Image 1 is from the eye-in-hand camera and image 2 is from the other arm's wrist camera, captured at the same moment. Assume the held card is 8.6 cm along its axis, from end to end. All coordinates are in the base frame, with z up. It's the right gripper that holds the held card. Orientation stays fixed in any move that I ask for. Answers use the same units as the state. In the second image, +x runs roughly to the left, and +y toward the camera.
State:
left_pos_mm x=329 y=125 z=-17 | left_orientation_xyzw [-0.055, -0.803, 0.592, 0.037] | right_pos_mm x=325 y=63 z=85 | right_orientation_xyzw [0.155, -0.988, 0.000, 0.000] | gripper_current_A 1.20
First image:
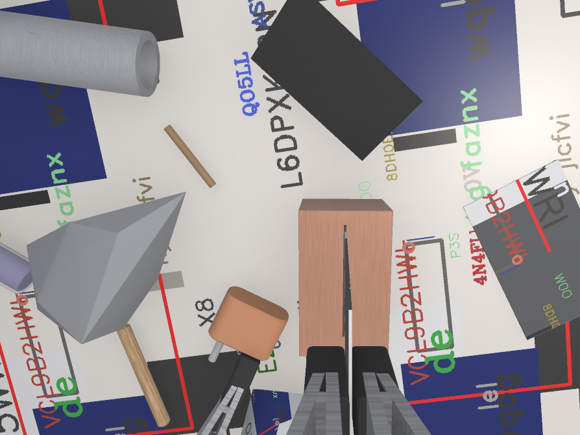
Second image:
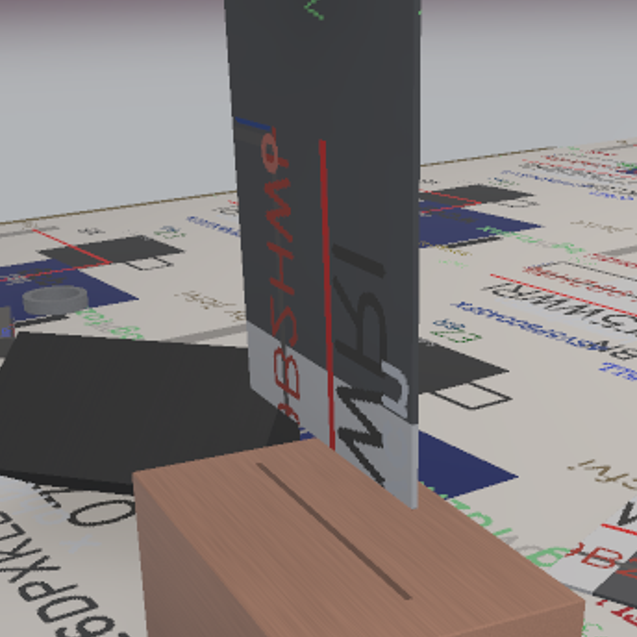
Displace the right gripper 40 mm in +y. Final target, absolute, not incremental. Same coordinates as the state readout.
x=325 y=103 z=85
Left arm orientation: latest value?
[-0.055, -0.803, 0.592, 0.037]
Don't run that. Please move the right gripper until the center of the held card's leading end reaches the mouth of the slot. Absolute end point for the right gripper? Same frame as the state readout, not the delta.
x=325 y=63 z=71
